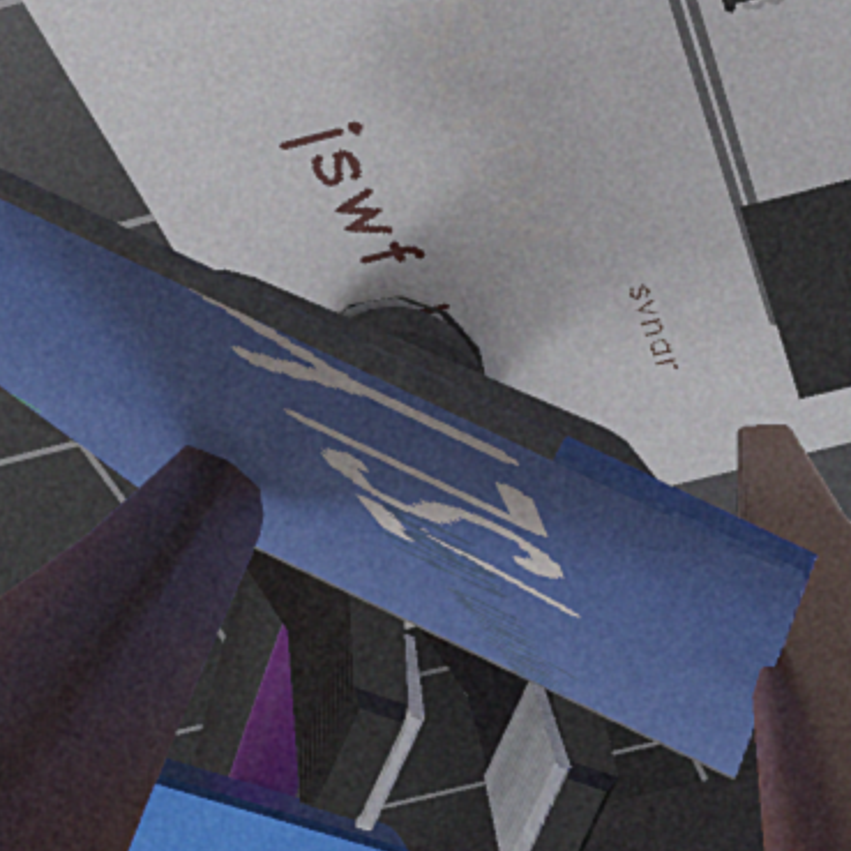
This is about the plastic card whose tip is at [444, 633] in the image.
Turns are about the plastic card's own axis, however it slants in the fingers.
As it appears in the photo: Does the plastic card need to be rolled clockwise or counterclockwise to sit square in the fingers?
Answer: Counterclockwise
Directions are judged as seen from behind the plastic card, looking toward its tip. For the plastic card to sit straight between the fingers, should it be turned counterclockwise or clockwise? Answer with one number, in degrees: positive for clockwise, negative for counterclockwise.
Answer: -27.6
